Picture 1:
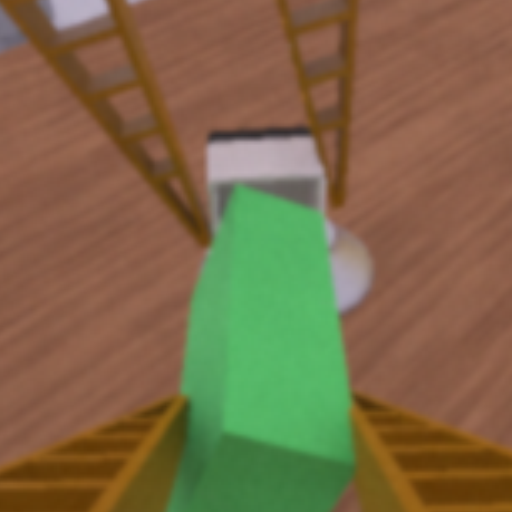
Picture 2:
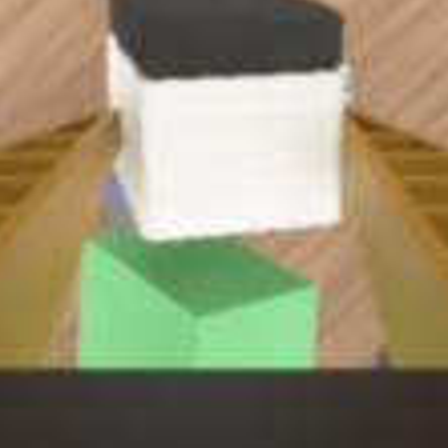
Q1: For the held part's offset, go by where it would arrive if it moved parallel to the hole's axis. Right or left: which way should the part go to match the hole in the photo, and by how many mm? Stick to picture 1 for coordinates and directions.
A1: Right, 4 mm

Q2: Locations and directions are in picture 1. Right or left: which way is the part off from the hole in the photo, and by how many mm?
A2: Left, 4 mm

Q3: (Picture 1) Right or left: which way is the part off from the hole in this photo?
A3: It's off to the left.

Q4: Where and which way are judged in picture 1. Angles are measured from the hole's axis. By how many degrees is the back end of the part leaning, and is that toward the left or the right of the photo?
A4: 3.6°, toward the left.

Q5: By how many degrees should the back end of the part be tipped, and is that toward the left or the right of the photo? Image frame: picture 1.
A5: 3.6°, toward the right.

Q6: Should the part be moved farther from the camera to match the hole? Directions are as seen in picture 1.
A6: Yes

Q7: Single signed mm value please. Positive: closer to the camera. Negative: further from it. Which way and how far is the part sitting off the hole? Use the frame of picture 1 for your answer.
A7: 6

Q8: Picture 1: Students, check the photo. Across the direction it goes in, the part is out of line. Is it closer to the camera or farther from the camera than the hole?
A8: Closer

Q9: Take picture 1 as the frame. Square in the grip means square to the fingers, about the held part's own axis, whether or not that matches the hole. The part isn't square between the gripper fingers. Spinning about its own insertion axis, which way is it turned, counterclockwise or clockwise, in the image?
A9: clockwise

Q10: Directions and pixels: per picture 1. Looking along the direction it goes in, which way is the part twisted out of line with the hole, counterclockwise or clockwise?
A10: It's twisted 22.4° clockwise out of line.

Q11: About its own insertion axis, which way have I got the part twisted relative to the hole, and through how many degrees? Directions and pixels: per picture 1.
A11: Clockwise, through 22.4 degrees.
